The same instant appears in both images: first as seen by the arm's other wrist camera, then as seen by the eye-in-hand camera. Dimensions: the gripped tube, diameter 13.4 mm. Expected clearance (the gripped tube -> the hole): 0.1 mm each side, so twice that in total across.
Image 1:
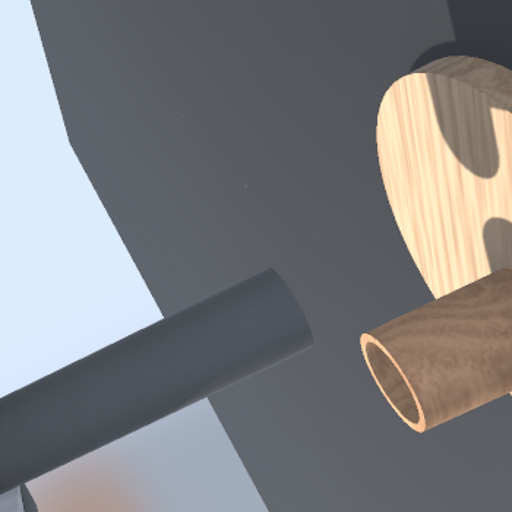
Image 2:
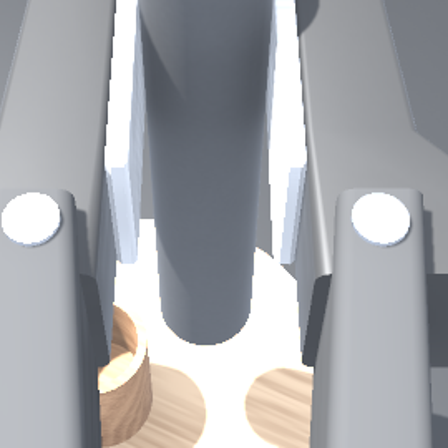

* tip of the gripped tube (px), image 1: (289, 307)
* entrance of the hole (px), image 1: (391, 382)
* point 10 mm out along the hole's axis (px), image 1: (329, 411)
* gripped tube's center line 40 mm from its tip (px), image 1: (47, 423)
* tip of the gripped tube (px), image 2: (205, 303)
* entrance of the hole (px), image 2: (93, 342)
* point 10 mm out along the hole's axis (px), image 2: (87, 311)
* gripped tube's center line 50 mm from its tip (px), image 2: (205, 92)
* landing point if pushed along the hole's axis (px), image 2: (205, 329)
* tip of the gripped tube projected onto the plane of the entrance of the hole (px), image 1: (343, 281)
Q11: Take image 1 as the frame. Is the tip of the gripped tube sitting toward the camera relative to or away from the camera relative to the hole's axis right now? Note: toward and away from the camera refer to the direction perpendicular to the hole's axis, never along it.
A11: toward
